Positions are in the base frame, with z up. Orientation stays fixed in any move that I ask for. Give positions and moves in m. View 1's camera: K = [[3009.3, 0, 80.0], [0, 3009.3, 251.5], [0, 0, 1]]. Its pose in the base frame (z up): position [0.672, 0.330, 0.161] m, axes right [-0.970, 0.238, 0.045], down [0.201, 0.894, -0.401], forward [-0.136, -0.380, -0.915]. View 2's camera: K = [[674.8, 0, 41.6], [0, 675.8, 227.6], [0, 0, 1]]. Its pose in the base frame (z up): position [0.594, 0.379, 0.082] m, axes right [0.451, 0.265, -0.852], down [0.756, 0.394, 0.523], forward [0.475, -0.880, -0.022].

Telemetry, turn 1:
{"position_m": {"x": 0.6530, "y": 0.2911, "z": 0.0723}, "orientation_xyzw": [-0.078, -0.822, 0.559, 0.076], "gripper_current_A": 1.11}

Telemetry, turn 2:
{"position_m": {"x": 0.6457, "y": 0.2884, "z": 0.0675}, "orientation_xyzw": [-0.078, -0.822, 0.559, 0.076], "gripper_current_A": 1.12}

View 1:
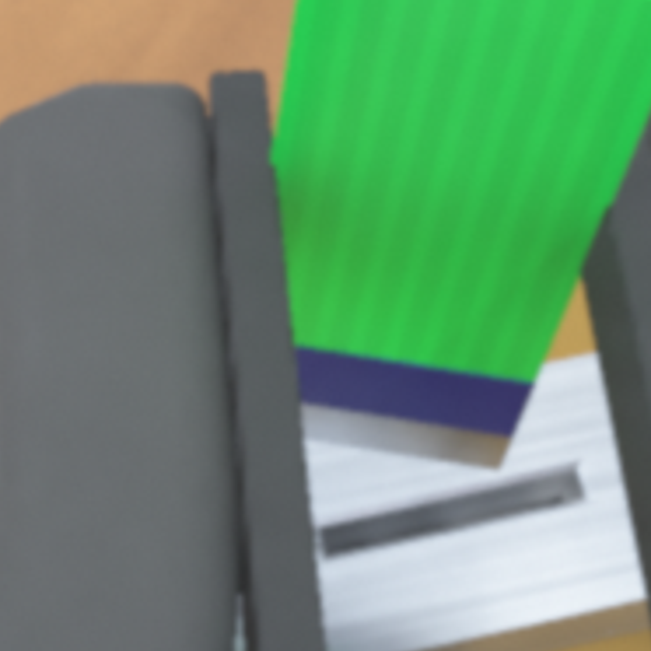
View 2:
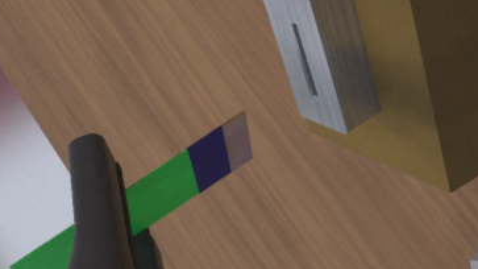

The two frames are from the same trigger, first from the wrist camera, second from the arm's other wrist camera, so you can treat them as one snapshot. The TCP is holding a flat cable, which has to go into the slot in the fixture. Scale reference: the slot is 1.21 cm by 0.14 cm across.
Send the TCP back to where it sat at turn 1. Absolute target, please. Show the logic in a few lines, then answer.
Now at {"x": 0.6457, "y": 0.2884, "z": 0.0675}
Move by {"x": 0.0073, "y": 0.0027, "z": 0.0048}
x: 0.6457 + 0.0073 = 0.6530
y: 0.2884 + 0.0027 = 0.2911
z: 0.0675 + 0.0048 = 0.0723
=> {"x": 0.6530, "y": 0.2911, "z": 0.0723}
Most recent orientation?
[-0.078, -0.822, 0.559, 0.076]
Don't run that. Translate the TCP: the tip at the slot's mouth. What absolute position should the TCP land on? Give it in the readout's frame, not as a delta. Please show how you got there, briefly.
Now at {"x": 0.6457, "y": 0.2884, "z": 0.0675}
Move by {"x": -0.0057, "y": 0.0002, "z": -0.0115}
x: 0.6457 - 0.0057 = 0.6400
y: 0.2884 + 0.0002 = 0.2886
z: 0.0675 - 0.0115 = 0.0560
=> {"x": 0.6400, "y": 0.2886, "z": 0.0560}
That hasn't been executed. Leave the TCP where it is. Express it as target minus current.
{"x": 0.0000, "y": 0.0000, "z": 0.0000}
